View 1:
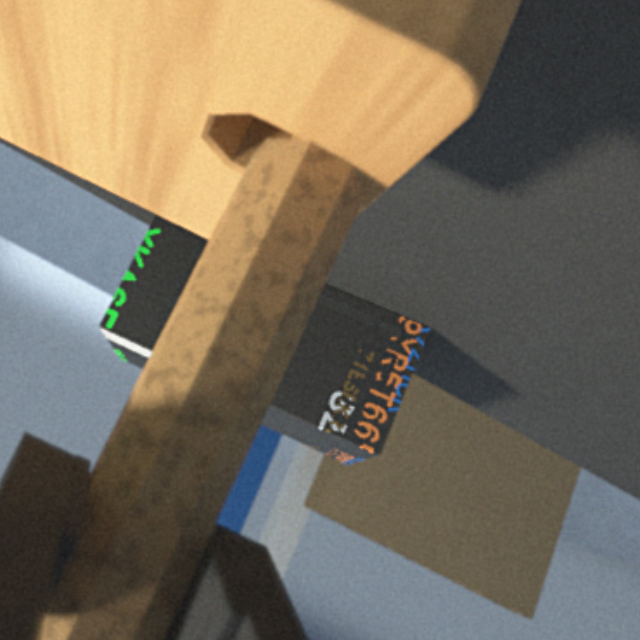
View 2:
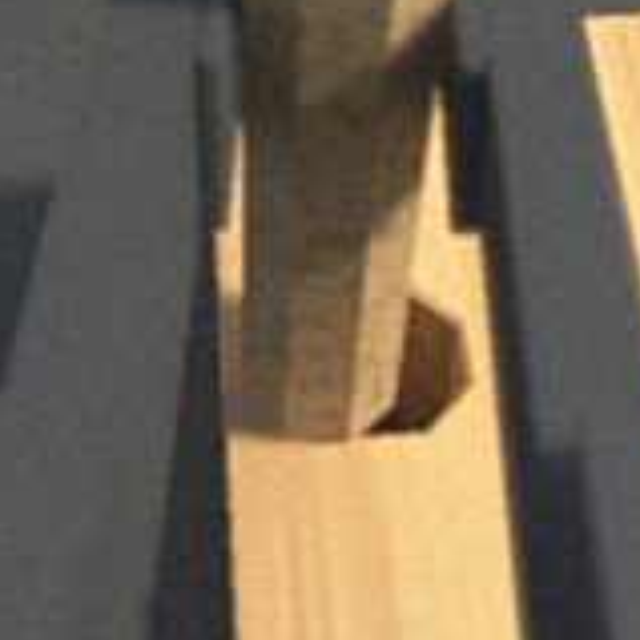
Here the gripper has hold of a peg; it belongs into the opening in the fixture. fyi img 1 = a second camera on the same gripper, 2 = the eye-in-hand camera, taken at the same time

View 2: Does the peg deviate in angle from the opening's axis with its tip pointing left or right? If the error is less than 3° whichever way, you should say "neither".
neither
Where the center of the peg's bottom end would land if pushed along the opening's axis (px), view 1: [309, 172]
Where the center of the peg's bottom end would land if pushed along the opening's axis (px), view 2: [318, 374]
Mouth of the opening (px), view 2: [384, 357]

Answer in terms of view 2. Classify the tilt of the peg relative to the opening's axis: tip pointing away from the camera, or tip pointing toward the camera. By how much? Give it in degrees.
1.1° away
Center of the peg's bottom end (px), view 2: [318, 372]
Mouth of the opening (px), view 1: [261, 153]
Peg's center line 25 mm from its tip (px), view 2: [328, 231]
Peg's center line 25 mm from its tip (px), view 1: [226, 343]
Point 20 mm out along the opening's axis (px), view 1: [196, 285]
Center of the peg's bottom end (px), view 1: [307, 174]
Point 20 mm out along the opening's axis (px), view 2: [394, 243]
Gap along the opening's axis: 0.4 mm

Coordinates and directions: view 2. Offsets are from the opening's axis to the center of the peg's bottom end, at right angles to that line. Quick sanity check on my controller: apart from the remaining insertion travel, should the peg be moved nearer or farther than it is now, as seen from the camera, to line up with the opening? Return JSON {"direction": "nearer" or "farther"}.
{"direction": "farther"}
